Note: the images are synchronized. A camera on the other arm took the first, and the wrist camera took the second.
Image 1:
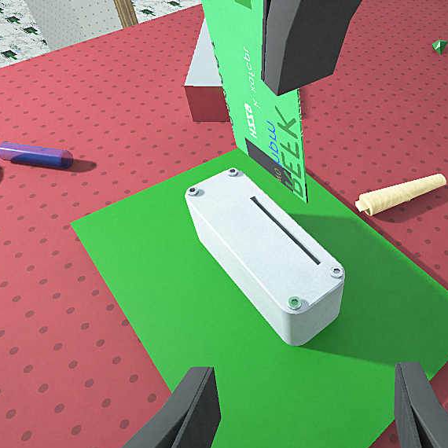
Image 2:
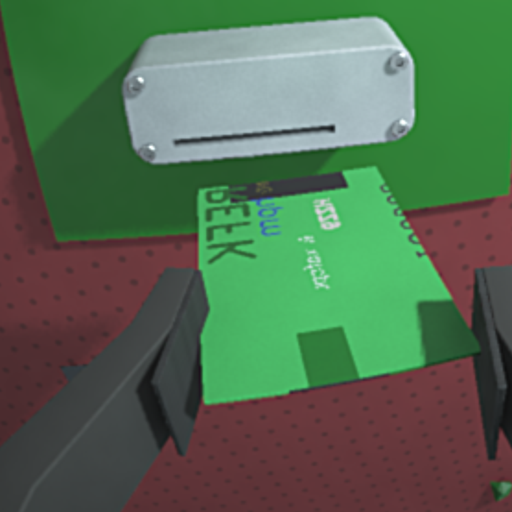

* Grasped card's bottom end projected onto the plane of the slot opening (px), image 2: (282, 135)
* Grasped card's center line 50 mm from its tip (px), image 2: (315, 275)
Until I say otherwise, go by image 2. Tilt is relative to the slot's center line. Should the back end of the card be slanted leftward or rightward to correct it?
It should be slanted leftward.
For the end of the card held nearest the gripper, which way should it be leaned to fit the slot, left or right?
left
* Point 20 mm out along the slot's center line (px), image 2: (254, 164)
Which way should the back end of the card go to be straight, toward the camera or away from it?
Away from the camera, by 2.5°.
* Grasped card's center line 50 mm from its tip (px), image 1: (250, 64)
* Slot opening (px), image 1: (284, 228)
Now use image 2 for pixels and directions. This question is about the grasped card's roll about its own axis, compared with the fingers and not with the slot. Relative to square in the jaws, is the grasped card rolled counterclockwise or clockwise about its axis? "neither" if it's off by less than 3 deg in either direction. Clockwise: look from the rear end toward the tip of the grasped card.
neither
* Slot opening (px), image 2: (253, 136)
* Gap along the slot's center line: 30.3 mm
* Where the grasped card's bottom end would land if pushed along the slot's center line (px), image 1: (273, 216)
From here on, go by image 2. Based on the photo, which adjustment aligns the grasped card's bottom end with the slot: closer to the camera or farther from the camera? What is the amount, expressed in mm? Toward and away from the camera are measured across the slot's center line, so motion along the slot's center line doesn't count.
Closer, 0.4 mm
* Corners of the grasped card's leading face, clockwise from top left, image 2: (203, 188), (370, 166), (371, 169), (203, 191)
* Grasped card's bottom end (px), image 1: (269, 172)
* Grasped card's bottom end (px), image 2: (287, 179)
